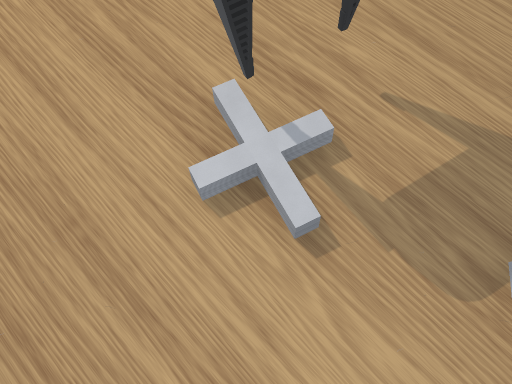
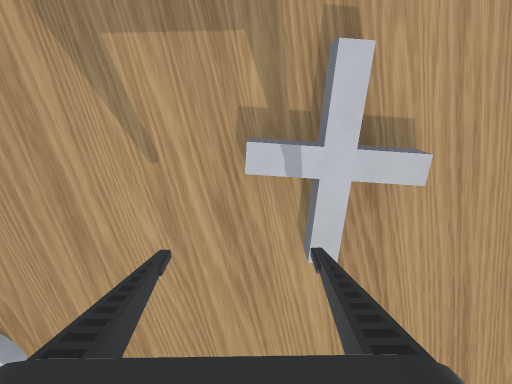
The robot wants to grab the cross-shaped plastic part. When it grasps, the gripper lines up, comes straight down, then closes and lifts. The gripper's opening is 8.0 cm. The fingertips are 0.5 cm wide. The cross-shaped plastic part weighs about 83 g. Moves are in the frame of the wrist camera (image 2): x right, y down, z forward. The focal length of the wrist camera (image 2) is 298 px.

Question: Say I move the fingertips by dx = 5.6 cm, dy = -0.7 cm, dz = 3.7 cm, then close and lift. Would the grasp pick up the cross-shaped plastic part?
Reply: Yes.

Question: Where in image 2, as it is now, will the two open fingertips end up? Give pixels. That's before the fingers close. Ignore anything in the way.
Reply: (266, 232) and (381, 231)

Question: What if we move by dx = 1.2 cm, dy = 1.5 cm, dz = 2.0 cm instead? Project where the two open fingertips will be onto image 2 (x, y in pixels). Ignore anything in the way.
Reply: (199, 270) and (323, 268)

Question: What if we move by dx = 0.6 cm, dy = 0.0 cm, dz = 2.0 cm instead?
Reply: (190, 247) and (314, 245)
